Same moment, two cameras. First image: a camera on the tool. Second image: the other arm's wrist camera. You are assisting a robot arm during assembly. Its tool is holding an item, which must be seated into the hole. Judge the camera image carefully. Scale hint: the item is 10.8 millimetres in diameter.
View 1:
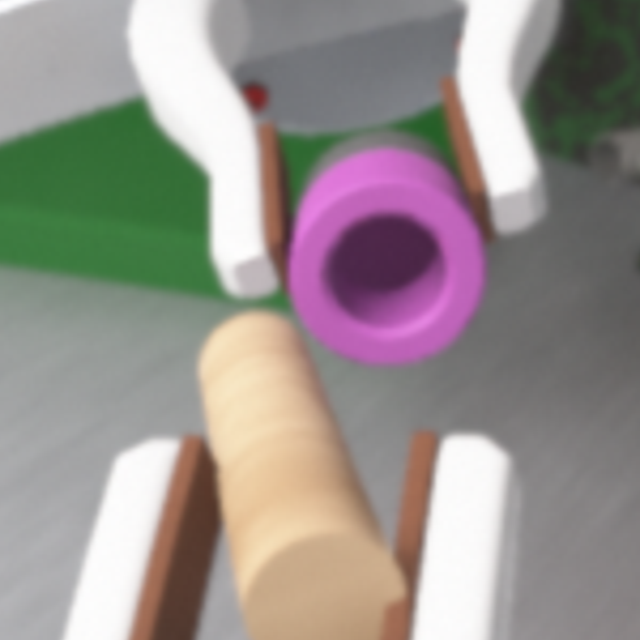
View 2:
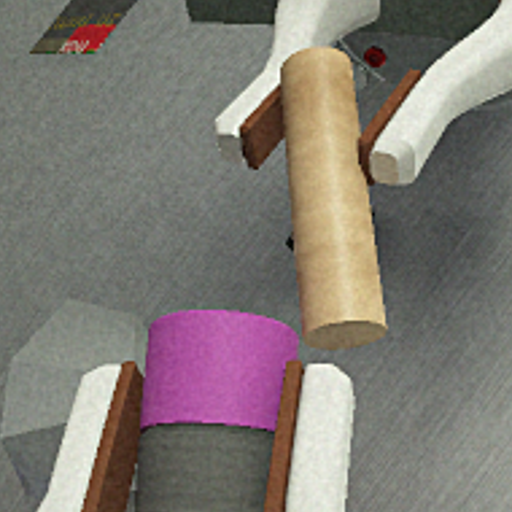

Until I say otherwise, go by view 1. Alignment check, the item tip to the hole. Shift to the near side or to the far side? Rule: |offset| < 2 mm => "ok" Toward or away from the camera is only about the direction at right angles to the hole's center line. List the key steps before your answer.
View 1: tip at [256, 367], hole at [388, 275]
View 2: tip at [344, 335], hole at [223, 332]
Let g be the gap along the axis, d the offset away from view 1's camera, and s the offset to the right in view 1
s ≈ -12.2 mm
In view 1 it looks 7.2 mm out along the axis: 0.31 g + 0.94 d + 0.16 s = 7.2
In view 2 it looks 0.9 mm out along the axis: 0.96 g - 0.23 d - 0.16 s = 0.9
Solving: g = 1.1 mm, d = 9.4 mm
=> near side
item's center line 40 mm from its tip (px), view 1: [317, 580]
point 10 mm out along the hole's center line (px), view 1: [391, 311]
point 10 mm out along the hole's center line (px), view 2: [231, 258]
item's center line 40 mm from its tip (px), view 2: [317, 86]
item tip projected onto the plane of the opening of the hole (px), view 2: [344, 343]
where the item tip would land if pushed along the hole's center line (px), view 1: [256, 363]
